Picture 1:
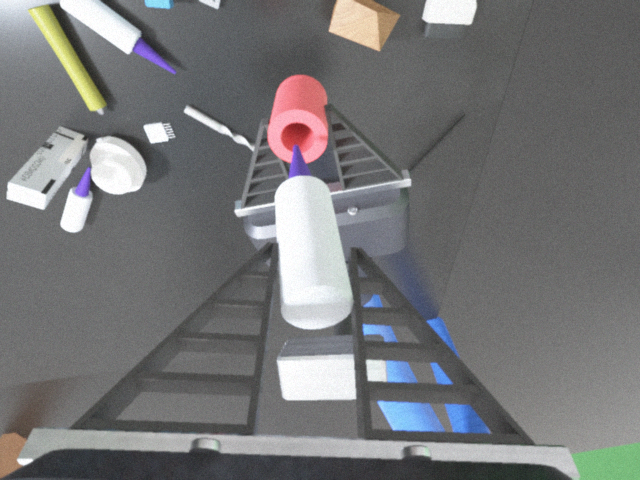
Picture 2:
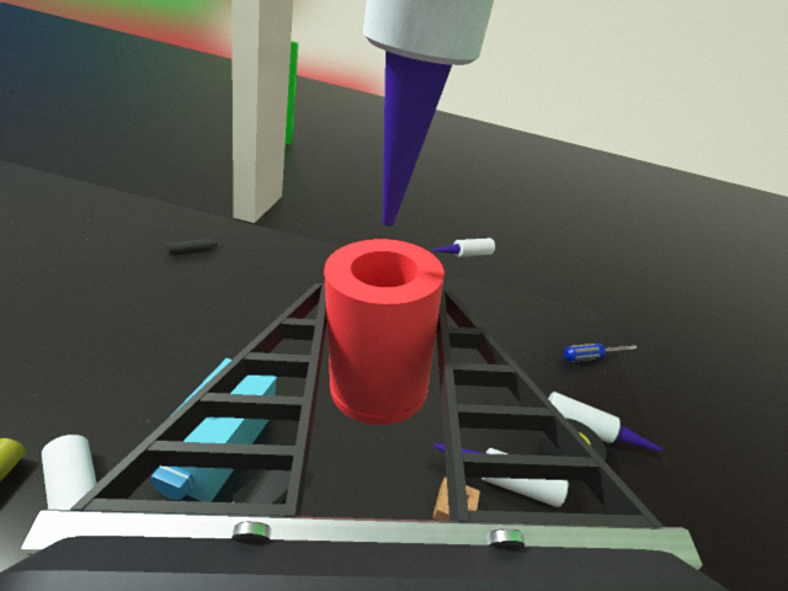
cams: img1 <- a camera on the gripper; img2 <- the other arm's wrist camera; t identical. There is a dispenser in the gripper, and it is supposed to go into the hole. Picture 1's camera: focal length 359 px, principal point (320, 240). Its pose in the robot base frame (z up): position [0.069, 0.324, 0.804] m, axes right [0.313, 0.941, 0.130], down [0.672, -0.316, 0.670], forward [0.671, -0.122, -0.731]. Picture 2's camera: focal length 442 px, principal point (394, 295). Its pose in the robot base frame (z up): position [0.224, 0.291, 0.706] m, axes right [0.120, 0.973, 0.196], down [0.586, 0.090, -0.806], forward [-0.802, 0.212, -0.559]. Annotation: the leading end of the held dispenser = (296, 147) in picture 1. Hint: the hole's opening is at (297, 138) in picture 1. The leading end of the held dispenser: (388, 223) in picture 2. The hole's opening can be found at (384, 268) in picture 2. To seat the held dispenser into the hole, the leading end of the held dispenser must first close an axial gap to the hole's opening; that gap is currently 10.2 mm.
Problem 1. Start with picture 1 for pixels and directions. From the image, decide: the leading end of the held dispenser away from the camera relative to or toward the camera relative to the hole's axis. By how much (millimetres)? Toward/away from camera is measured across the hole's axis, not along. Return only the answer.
toward, 1.6 mm
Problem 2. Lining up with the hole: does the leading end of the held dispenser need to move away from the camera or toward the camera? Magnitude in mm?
away, 1.6 mm
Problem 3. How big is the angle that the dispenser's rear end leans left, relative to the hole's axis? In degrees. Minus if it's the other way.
-7.4
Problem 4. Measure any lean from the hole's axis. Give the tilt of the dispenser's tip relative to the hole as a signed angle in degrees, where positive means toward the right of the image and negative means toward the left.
-7.4°
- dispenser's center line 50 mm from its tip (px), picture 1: (307, 229)
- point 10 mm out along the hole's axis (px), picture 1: (296, 150)
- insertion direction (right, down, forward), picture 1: [0.01, -0.71, 0.70]
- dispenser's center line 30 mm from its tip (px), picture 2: (416, 69)
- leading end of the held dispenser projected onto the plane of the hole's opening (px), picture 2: (386, 264)
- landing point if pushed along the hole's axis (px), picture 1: (297, 134)
